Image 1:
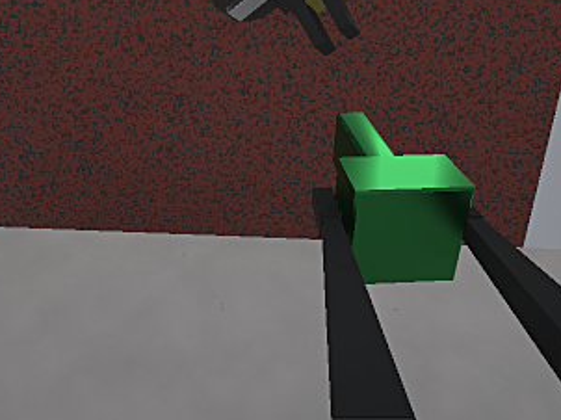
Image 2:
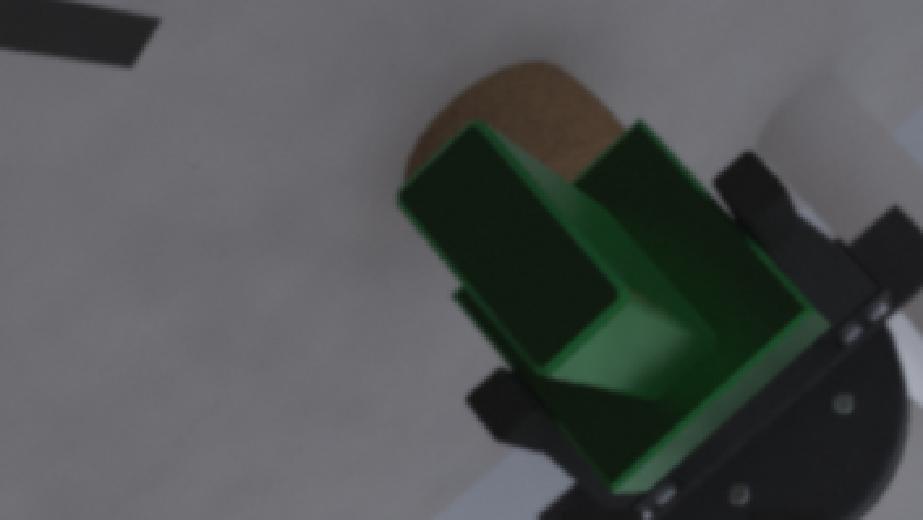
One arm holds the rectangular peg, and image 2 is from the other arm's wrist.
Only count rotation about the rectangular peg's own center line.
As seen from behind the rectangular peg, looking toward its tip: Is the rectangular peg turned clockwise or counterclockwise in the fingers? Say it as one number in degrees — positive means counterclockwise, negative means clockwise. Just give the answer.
0
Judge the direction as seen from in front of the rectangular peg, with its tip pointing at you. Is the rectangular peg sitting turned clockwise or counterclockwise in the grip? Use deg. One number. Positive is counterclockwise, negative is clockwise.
0
